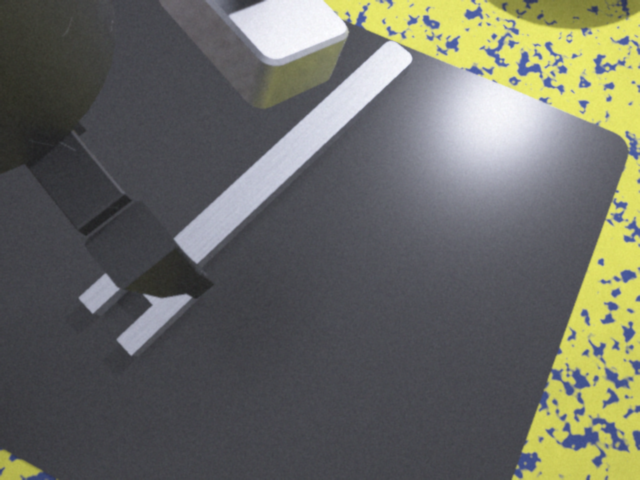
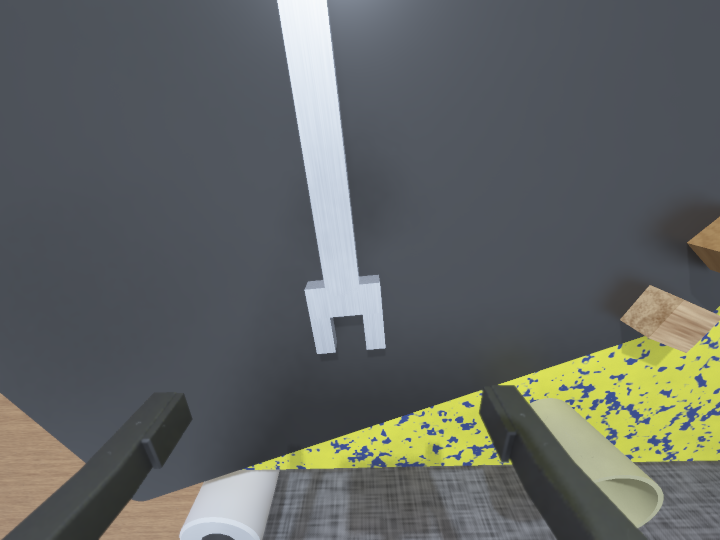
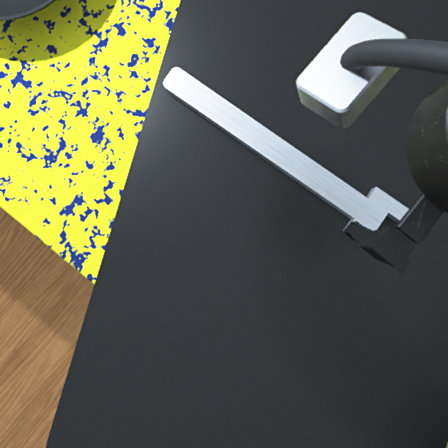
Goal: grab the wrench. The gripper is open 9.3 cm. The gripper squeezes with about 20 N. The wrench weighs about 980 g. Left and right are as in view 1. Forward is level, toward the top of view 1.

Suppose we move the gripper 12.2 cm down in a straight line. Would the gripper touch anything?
No.
